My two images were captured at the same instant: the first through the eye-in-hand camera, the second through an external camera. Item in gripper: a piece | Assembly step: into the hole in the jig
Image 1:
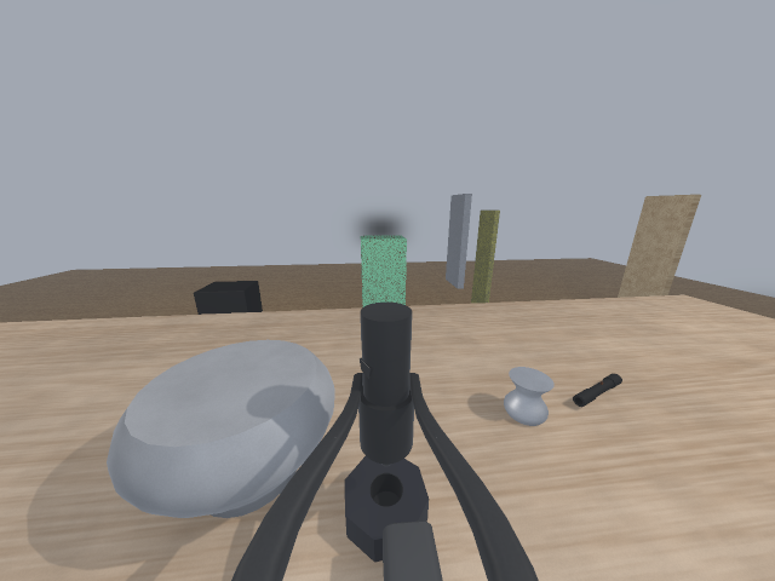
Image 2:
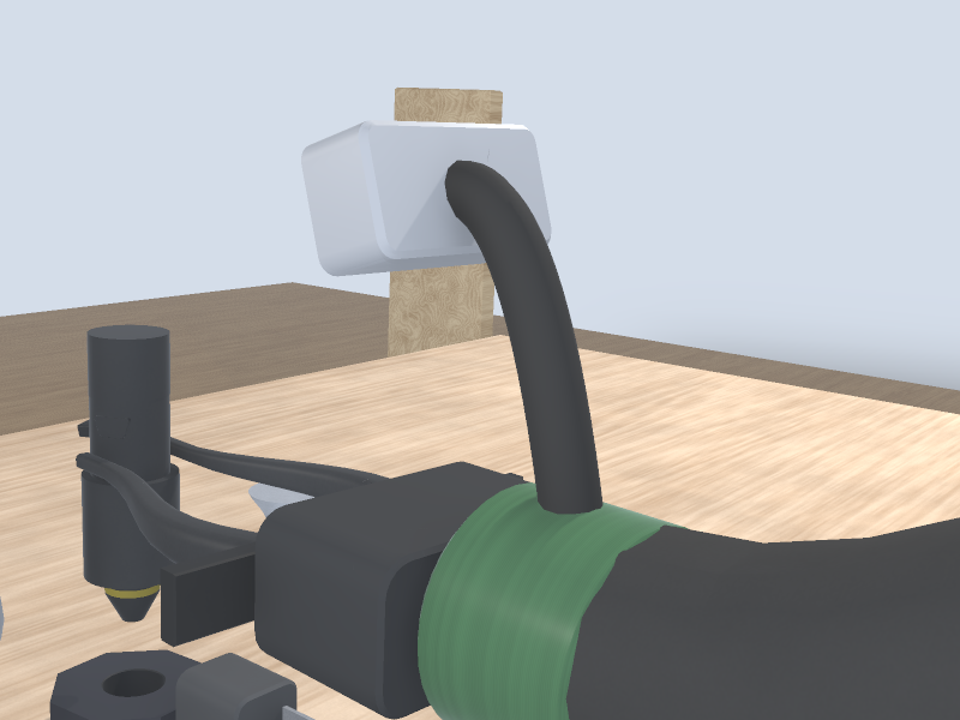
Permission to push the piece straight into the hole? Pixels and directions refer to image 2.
Yes. It's lined up and straight, so slide it straight in.
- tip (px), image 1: [386, 460]
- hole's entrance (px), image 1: [386, 488]
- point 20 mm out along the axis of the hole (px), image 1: [386, 464]
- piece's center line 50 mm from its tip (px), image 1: [386, 390]
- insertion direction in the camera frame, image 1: [0.00, 0.95, 0.30]
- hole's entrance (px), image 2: [133, 682]
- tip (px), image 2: [133, 617]
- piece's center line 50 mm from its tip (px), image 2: [130, 471]
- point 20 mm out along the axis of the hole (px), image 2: [132, 626]
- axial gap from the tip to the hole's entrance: 23.0 mm
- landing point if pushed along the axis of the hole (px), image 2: [134, 682]
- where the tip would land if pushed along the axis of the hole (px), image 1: [386, 489]
